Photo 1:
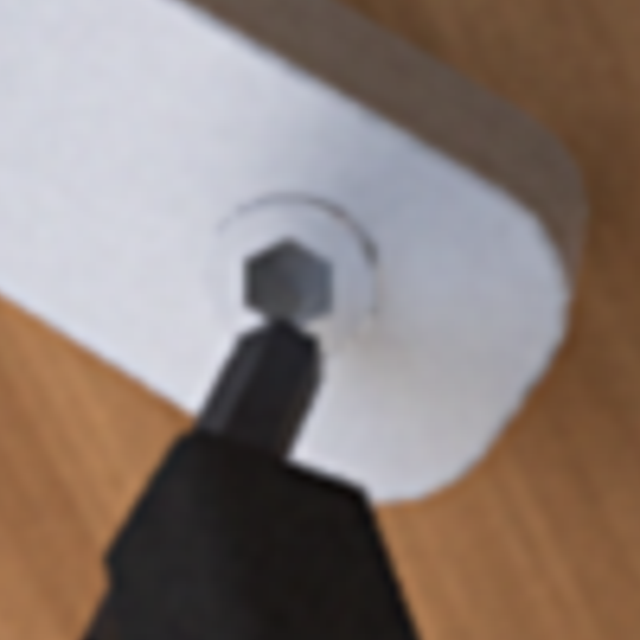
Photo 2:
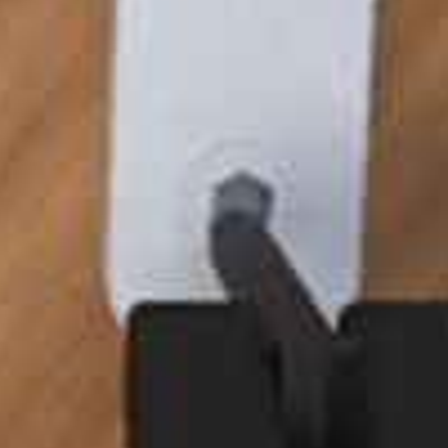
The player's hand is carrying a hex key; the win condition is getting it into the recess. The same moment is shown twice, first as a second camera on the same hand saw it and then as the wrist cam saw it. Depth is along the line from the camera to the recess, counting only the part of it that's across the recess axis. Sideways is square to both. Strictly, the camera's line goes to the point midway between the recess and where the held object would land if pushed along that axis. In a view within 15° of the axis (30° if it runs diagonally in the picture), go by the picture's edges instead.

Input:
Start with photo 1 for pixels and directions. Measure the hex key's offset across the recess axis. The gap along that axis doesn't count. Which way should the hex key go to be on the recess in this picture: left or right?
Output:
left

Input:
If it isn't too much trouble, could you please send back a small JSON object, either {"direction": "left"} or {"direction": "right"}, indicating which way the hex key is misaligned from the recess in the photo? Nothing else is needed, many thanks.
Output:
{"direction": "right"}

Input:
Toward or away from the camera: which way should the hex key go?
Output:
Toward the camera

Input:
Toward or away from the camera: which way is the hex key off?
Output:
Away from the camera

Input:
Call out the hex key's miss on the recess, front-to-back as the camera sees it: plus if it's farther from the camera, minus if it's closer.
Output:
+2 mm
